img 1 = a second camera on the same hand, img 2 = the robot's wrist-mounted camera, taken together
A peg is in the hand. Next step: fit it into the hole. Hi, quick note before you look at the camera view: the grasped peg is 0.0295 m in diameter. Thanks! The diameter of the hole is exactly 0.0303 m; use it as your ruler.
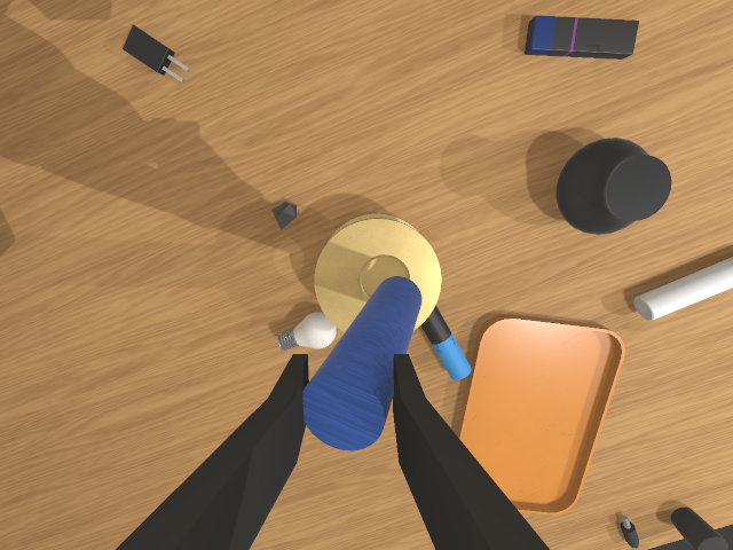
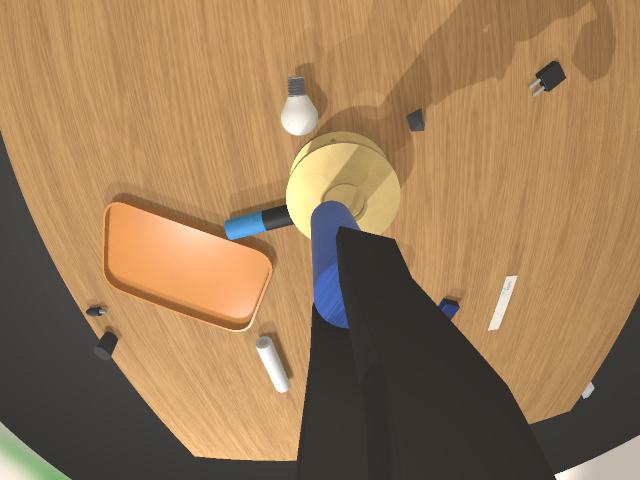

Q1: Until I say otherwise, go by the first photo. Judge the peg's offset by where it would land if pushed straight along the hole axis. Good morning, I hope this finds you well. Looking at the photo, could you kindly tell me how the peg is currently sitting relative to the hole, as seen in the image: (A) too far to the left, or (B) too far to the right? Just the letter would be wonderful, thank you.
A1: B
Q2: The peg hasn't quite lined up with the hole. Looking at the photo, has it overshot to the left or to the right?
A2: It has overshot to the right.
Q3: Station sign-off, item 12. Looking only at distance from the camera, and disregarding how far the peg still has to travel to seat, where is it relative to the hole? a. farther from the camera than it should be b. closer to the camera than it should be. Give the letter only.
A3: a
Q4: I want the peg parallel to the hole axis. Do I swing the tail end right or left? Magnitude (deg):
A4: right, 14°
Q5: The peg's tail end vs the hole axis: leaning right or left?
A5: left
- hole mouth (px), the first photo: (384, 280)
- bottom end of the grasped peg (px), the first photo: (398, 298)
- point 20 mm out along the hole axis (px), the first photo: (385, 288)
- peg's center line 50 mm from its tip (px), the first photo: (381, 331)
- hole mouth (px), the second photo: (344, 204)
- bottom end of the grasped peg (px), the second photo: (331, 221)
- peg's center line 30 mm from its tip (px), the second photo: (334, 233)
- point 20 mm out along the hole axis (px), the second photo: (346, 217)
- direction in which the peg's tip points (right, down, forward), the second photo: [-0.04, -0.29, 0.96]
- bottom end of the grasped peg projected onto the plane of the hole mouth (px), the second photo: (330, 211)
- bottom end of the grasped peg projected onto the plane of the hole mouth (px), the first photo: (396, 291)
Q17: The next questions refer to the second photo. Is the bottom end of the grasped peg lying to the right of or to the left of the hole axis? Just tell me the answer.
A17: left
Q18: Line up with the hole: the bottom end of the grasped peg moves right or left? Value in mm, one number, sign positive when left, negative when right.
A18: -10.5
